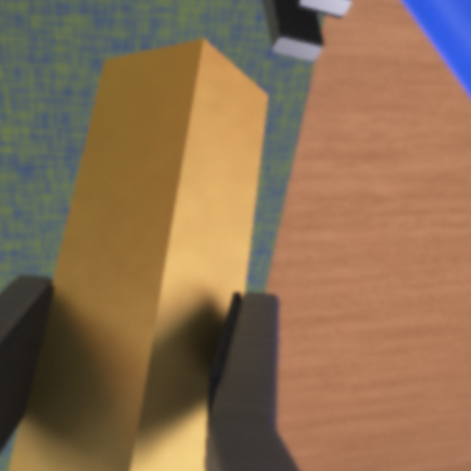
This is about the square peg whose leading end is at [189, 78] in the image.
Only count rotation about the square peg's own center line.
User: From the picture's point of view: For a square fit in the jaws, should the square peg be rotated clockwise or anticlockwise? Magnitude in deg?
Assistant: Clockwise, 29°
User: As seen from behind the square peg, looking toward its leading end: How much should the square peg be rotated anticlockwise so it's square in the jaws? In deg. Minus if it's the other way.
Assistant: -29
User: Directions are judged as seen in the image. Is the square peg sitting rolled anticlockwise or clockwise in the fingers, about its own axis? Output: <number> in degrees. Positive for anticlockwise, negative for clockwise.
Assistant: 29
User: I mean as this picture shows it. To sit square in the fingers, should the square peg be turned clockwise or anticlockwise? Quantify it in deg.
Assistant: Clockwise, 29°
